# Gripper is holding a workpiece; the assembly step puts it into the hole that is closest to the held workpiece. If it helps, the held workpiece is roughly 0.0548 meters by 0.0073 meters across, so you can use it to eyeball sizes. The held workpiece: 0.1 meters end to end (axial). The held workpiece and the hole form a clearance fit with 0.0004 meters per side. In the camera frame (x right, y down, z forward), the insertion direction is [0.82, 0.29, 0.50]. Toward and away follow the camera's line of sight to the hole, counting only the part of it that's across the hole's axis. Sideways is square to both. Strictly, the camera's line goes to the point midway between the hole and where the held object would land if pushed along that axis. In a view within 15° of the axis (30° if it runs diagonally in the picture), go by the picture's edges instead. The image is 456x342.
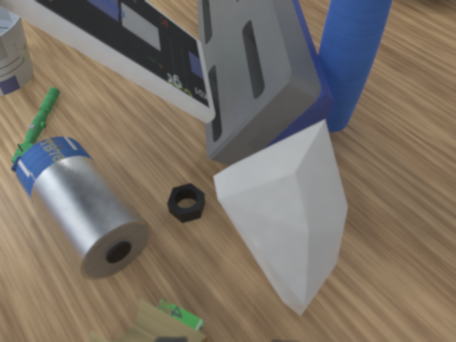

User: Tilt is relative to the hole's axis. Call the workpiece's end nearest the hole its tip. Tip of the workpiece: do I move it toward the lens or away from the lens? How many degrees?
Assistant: Toward the lens, 14°
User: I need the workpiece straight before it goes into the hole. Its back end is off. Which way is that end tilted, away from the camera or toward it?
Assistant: Toward the camera.
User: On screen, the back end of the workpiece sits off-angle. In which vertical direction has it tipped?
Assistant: Up
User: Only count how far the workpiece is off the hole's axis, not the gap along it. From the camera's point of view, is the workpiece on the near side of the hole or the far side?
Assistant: The near side.
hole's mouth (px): [214, 100]
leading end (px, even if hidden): [204, 80]
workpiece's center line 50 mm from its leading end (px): [123, 26]
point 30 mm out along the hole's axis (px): [163, 77]
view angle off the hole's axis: 66°
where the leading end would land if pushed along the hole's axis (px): [221, 89]
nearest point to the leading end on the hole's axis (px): [197, 92]
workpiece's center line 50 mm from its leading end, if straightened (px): [110, 35]
